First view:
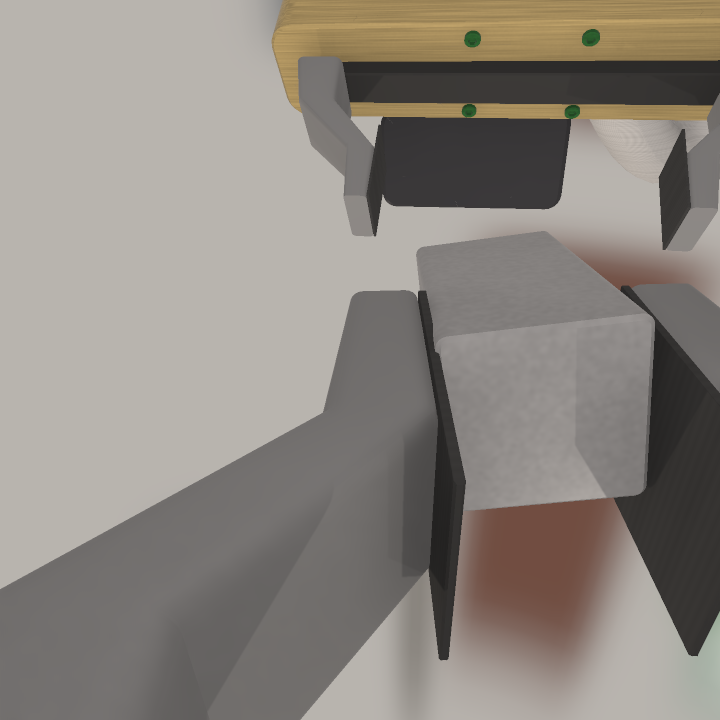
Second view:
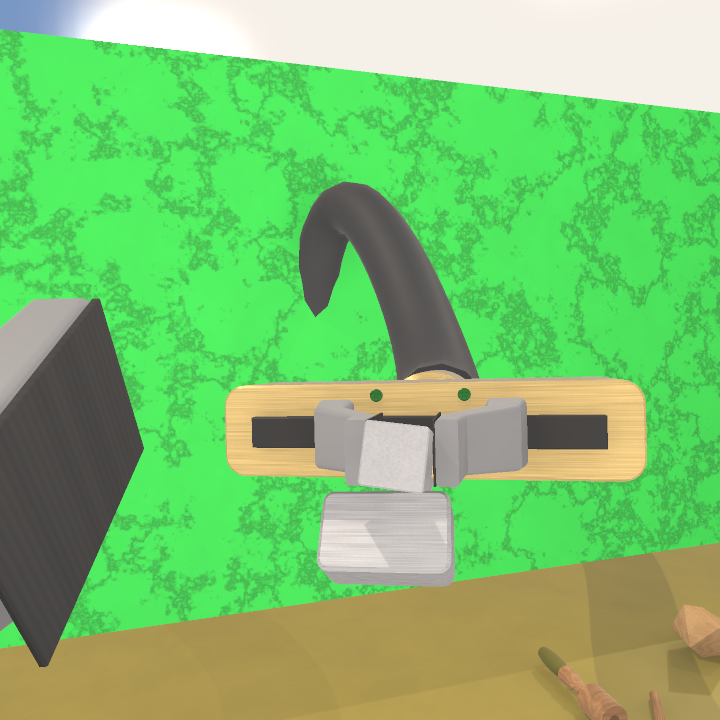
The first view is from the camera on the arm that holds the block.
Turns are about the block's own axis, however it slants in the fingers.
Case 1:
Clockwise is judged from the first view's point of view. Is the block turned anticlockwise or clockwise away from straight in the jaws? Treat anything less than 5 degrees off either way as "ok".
anticlockwise

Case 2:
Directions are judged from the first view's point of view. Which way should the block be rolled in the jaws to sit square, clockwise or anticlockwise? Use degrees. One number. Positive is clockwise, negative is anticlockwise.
7
